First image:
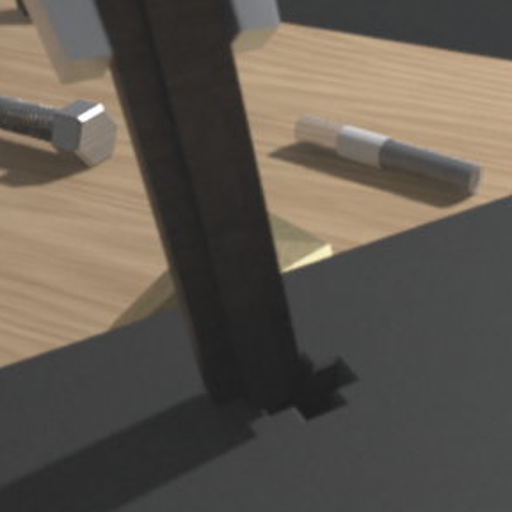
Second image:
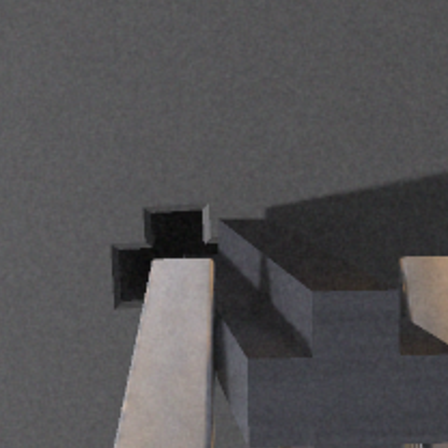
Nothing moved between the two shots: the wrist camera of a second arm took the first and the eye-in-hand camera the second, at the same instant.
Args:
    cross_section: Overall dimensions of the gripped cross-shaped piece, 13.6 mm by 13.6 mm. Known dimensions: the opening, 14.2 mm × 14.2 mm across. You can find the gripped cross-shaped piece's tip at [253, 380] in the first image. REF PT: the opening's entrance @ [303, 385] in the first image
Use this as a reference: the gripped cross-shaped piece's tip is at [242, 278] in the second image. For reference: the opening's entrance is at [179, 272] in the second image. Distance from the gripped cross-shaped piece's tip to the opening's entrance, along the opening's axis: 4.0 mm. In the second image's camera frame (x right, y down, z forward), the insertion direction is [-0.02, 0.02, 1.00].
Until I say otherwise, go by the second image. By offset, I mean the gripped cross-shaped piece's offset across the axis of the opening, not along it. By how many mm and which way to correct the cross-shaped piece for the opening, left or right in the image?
7 mm left
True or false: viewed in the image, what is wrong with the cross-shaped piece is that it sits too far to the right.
True
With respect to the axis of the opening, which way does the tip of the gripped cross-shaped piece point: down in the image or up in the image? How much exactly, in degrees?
1 deg down
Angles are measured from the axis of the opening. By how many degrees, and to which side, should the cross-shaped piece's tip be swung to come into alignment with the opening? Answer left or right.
3 degrees, right
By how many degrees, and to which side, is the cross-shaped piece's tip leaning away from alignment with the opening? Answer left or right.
3 degrees, left
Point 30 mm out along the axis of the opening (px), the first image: [278, 220]
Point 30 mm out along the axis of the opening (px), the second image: [176, 305]
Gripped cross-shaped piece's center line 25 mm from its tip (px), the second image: [264, 301]
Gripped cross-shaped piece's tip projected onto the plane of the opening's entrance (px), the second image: [241, 274]
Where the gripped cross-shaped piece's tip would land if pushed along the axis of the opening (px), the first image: [257, 400]
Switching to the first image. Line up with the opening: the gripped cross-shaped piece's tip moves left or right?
Right
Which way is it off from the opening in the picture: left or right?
Left
